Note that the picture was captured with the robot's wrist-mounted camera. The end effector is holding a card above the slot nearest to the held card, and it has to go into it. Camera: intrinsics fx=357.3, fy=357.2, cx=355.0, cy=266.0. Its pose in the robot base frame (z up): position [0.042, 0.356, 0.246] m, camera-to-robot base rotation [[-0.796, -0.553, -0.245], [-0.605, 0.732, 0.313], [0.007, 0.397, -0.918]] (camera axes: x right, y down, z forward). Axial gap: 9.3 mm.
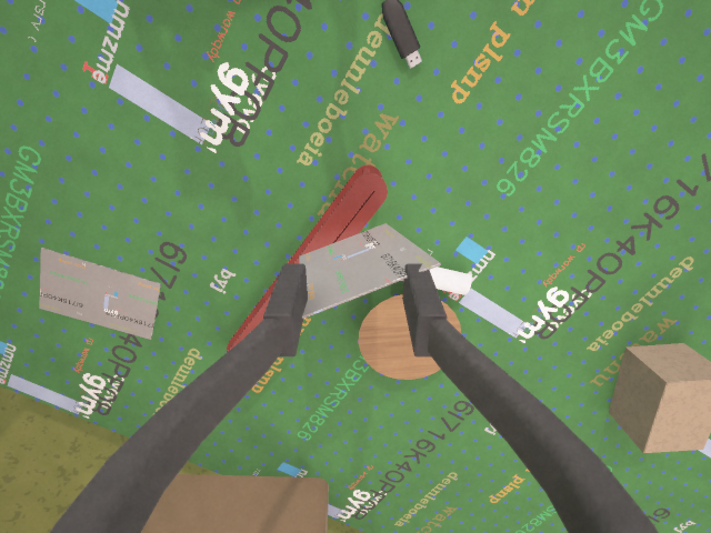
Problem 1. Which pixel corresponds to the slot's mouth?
[346, 226]
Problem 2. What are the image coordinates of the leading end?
[343, 240]
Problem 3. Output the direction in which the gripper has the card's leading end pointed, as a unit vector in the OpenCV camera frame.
[-0.15, -0.28, 0.95]
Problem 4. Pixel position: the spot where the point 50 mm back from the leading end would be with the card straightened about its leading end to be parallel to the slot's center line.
[340, 276]
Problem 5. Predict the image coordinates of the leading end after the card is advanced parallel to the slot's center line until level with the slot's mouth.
[343, 235]
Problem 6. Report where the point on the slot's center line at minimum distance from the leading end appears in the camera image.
[345, 231]
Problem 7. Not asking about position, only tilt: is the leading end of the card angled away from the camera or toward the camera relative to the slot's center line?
away
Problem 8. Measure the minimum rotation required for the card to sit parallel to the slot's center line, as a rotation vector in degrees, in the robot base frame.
[-10, 2, 0]
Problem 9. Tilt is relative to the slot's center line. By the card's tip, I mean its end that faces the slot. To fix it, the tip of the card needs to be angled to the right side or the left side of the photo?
It needs to be angled to the right side.
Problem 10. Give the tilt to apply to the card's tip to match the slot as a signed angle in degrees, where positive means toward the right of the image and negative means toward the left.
+8°
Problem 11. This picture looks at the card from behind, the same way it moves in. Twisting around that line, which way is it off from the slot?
Clockwise.
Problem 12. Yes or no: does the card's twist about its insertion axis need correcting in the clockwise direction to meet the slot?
No
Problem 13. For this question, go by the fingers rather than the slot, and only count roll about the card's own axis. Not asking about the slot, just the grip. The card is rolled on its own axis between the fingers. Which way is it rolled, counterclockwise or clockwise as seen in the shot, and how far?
Counterclockwise, 20°
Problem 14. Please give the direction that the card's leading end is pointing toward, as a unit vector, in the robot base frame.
[0.04, 0.18, -0.98]
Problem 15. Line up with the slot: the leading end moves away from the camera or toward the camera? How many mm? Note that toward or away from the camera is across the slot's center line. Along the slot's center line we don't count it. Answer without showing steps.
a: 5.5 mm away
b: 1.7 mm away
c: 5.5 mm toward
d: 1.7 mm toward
c
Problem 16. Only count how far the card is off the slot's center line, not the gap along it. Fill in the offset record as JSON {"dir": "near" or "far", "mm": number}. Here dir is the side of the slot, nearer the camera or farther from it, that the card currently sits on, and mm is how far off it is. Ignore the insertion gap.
{"dir": "far", "mm": 5.5}
